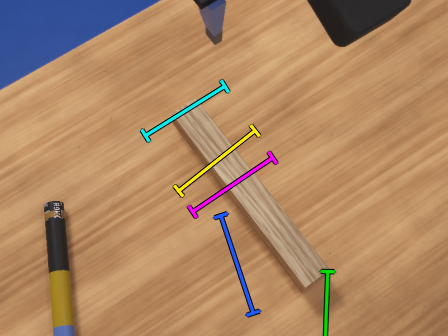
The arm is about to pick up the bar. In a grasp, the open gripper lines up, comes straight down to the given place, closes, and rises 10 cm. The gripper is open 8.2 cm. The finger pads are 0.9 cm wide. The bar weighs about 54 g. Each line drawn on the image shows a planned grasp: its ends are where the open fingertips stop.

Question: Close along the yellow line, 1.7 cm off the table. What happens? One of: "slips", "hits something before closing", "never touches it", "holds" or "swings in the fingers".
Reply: holds
